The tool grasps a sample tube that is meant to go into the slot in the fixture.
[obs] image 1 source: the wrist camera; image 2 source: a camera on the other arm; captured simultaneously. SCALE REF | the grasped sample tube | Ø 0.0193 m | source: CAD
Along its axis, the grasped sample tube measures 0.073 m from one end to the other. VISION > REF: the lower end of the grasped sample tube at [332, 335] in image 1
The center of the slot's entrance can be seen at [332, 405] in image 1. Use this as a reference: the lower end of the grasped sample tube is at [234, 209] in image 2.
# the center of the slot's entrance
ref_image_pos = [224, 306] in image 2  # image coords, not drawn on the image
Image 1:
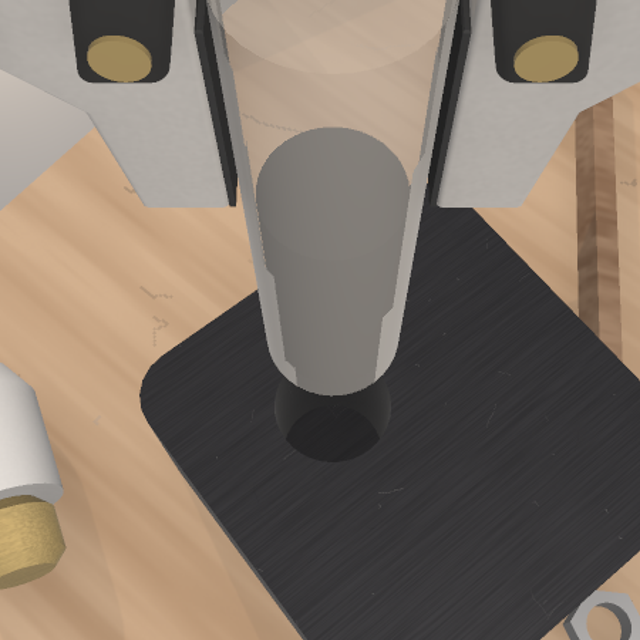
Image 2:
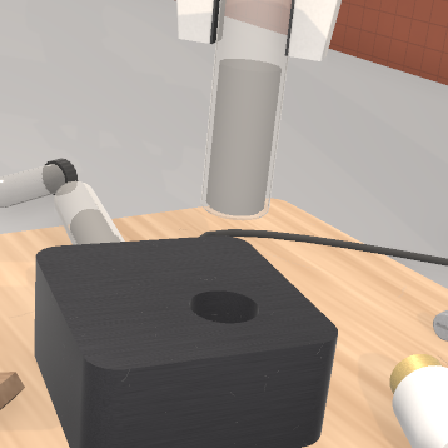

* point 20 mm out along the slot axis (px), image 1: [332, 366]
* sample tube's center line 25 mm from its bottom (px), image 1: [332, 258]
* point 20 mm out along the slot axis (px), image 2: [231, 244]
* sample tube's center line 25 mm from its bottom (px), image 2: [244, 122]
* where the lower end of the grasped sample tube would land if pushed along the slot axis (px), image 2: [223, 307]
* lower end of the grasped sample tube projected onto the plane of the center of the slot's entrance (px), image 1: [332, 401]
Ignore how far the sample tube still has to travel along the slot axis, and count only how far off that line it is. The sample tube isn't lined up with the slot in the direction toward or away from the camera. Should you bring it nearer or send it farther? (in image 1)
Nearer
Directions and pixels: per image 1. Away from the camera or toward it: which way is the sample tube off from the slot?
away
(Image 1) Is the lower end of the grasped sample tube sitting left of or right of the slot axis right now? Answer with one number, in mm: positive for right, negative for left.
0.0
